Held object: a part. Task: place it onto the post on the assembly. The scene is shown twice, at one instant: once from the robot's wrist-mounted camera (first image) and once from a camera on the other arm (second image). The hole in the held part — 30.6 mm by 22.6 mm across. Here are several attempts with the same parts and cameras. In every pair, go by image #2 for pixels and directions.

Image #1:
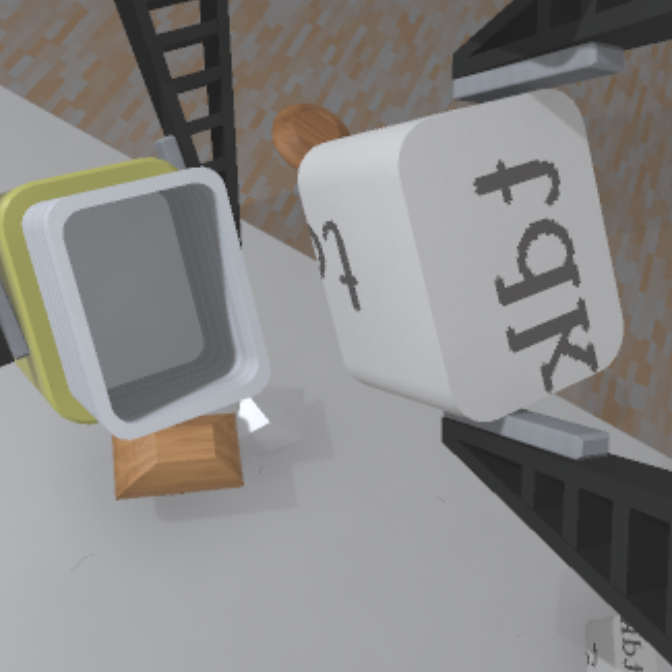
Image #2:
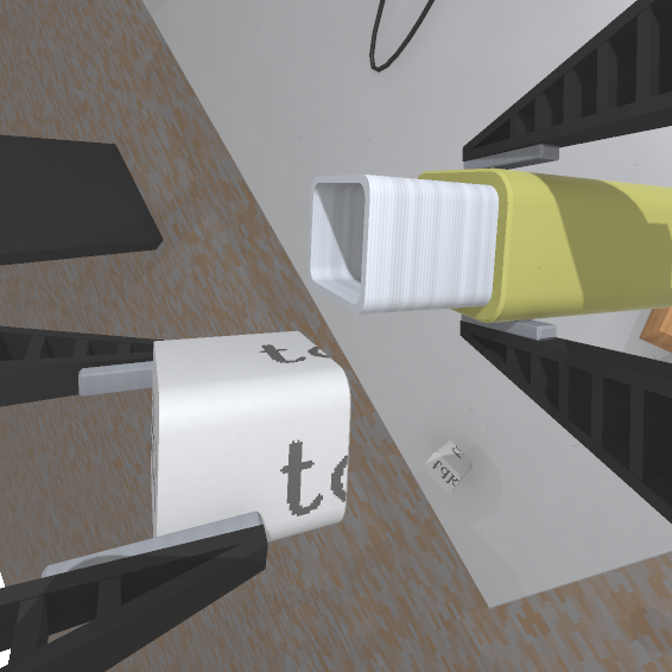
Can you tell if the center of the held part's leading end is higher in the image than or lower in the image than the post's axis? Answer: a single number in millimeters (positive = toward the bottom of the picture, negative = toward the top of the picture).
30.5
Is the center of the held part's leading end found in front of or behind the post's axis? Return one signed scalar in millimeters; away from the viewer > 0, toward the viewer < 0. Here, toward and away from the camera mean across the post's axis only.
11.1

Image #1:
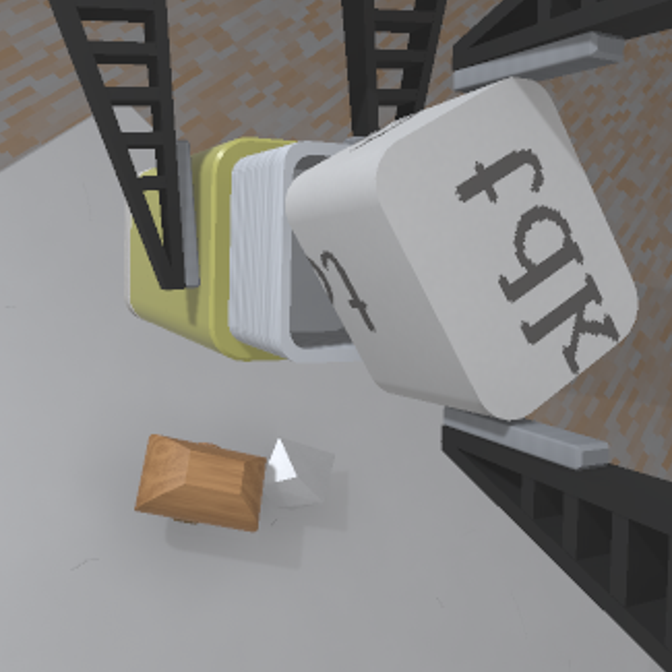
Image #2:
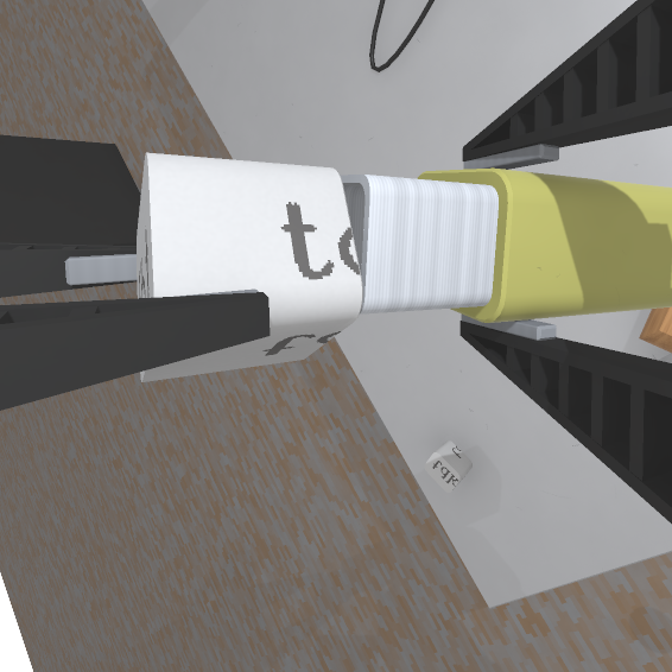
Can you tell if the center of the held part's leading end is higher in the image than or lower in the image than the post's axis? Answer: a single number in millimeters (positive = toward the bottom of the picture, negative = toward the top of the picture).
5.7
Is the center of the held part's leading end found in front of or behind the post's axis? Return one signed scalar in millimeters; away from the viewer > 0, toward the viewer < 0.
0.9
